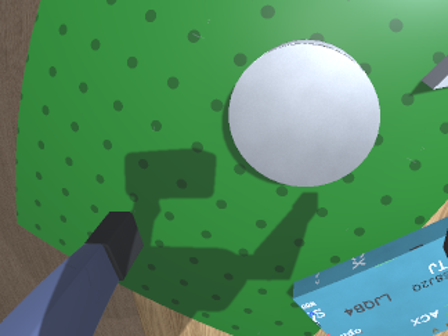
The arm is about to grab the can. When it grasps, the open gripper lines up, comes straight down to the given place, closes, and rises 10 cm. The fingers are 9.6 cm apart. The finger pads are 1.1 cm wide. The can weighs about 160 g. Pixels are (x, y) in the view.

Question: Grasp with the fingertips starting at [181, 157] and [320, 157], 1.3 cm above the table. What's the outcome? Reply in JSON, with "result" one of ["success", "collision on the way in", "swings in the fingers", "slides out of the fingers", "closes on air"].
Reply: {"result": "collision on the way in"}
